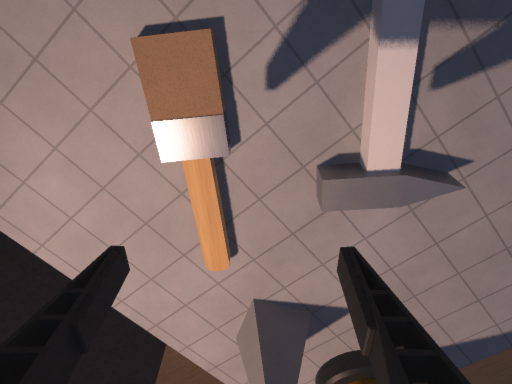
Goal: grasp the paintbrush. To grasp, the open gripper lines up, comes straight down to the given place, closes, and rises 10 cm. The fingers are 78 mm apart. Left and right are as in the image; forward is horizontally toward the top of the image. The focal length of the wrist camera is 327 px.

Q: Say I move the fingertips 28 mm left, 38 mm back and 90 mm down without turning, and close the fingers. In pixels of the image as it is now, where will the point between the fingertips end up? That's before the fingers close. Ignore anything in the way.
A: (202, 214)

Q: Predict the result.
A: The fingers miss it, and close on air.

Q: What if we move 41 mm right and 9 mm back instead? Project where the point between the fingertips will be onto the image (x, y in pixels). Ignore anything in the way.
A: (340, 276)

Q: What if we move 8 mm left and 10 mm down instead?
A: (214, 242)

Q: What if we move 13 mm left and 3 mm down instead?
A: (197, 252)
